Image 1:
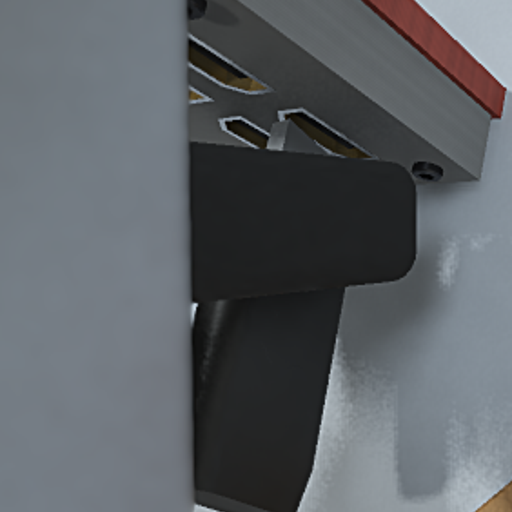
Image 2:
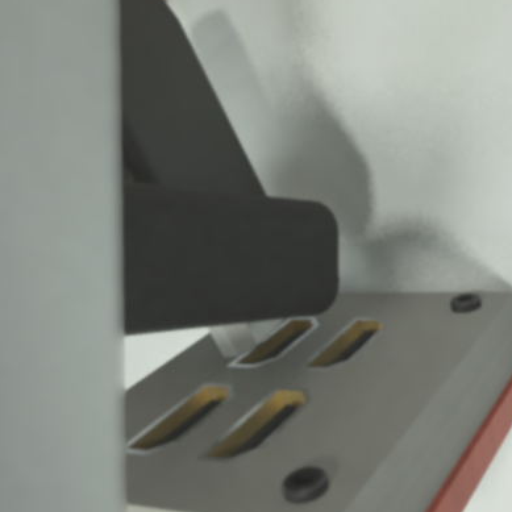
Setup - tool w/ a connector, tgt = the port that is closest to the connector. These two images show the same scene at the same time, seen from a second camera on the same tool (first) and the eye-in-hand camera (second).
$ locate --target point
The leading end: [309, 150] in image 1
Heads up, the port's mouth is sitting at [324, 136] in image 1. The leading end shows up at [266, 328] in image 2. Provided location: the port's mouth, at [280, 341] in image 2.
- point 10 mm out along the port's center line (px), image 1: [308, 204]
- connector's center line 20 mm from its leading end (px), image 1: [279, 284]
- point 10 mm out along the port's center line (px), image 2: [263, 275]
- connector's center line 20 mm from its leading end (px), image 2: [197, 199]
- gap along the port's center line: 0.0030 m
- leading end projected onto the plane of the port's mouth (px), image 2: [271, 347]
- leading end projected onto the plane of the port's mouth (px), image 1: [314, 130]

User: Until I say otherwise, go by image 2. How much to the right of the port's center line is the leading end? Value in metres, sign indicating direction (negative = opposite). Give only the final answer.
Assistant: -0.0014

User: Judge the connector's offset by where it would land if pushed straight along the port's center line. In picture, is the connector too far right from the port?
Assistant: No

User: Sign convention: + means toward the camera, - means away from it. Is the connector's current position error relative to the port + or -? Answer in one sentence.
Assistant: The error is +.
